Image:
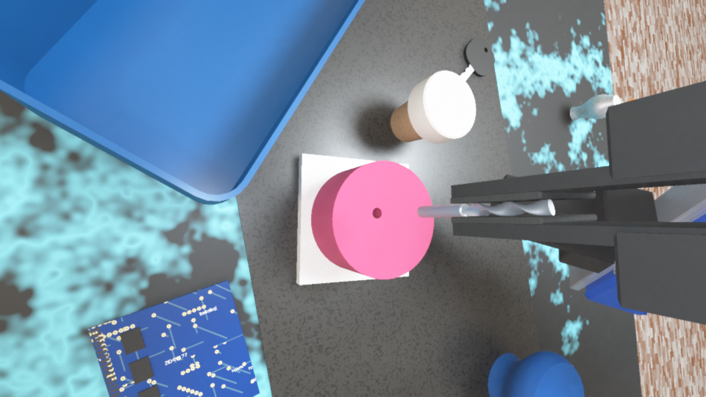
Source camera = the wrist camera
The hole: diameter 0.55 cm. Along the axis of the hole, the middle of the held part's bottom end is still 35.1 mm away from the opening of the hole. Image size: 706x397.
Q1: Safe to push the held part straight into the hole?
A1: Yes. It's lined up and straight, so guide it straight in.
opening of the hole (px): (377, 213)
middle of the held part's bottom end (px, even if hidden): (421, 211)
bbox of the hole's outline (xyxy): [372, 207, 381, 218]
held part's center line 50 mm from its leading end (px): (535, 207)
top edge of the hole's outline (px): (377, 207)
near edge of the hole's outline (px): (372, 213)
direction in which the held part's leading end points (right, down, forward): [-0.44, 0.06, 0.90]
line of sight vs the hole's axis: 30 degrees
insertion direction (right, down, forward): [-0.44, 0.05, 0.90]
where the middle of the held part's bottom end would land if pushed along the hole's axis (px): (377, 213)
